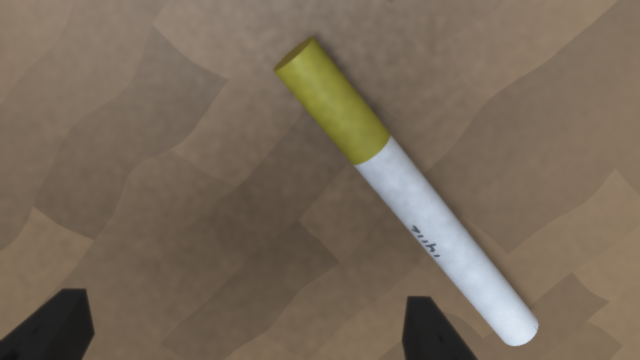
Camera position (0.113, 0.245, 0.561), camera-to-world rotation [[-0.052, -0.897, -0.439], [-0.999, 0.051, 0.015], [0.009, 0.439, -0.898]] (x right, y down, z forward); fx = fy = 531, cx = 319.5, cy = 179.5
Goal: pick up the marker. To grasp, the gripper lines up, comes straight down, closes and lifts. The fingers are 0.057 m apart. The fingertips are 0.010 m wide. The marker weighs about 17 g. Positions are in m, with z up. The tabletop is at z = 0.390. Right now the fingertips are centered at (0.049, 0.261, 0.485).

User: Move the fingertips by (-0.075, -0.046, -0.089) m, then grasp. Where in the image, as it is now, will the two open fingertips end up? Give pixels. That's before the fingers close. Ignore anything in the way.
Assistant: (339, 307) and (483, 310)

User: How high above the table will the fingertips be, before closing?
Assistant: 0.006 m

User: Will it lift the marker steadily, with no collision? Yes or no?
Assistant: No
